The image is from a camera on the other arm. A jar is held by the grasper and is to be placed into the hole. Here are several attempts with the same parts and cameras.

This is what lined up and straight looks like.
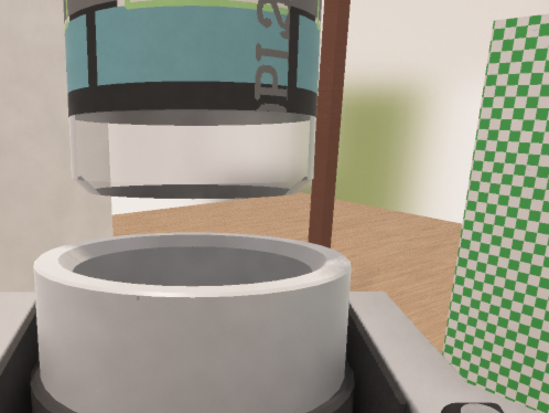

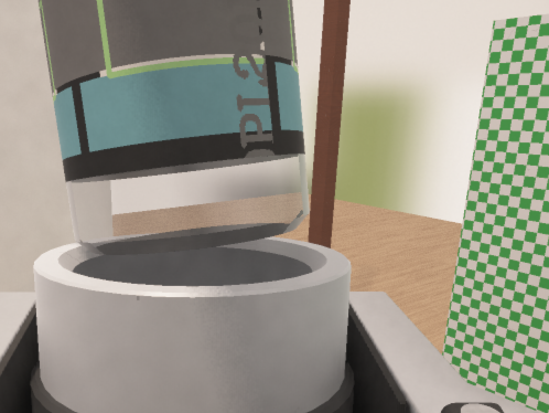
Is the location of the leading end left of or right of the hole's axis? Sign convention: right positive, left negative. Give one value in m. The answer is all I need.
0.0001
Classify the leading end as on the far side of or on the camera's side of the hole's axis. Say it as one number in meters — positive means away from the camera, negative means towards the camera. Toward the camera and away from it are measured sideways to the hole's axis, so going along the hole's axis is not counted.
0.0000
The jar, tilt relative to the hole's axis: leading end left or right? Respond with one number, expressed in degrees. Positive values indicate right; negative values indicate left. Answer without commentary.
7
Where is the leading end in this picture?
(193, 237)

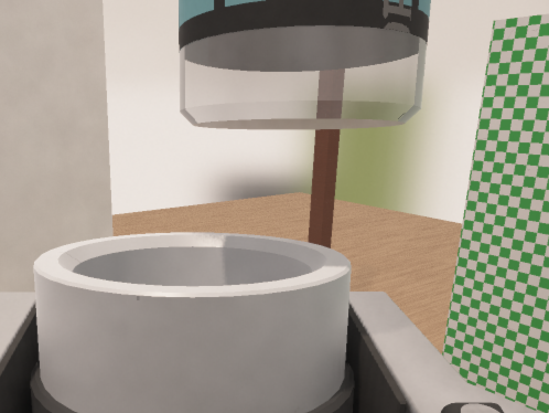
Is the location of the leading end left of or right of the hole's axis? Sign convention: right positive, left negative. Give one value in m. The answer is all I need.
0.0156
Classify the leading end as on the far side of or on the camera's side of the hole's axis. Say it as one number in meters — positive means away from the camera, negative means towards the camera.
0.0048
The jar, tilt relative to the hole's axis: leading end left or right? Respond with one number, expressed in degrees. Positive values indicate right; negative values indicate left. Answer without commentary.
0
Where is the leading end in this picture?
(295, 125)

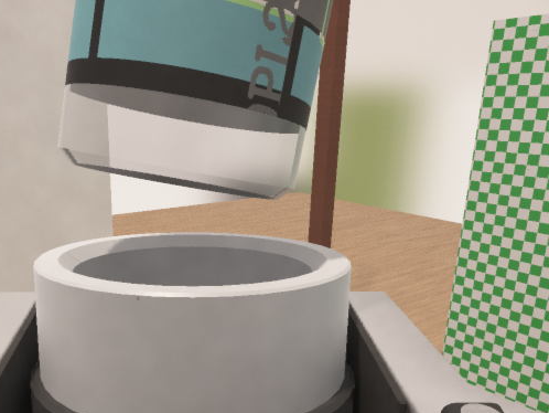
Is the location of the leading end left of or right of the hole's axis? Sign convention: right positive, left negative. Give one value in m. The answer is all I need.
-0.0026
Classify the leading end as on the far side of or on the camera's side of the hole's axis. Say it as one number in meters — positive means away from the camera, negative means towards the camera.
0.0010
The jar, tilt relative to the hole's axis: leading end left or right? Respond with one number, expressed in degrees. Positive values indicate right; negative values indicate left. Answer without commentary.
-10
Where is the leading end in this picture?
(175, 180)
